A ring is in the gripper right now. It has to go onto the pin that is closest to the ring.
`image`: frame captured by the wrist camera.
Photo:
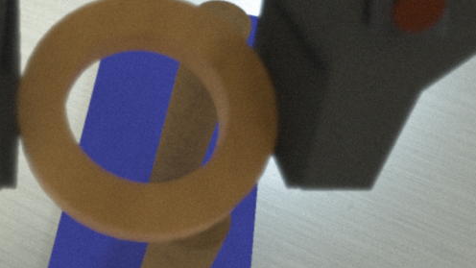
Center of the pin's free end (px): [194, 215]
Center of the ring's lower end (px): [141, 119]
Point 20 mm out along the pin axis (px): [224, 140]
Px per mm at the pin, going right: 7.4
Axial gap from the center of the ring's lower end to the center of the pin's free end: 17.2 mm
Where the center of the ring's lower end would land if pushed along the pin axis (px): [128, 185]
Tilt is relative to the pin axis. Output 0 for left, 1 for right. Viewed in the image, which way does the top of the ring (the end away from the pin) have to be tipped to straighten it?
0
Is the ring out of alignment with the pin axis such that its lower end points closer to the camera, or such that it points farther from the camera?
Farther
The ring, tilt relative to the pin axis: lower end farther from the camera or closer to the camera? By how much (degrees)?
Farther, 11.0°
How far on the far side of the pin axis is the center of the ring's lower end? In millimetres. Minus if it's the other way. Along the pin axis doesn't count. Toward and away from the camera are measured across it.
1.3
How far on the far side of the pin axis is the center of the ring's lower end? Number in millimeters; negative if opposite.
1.3
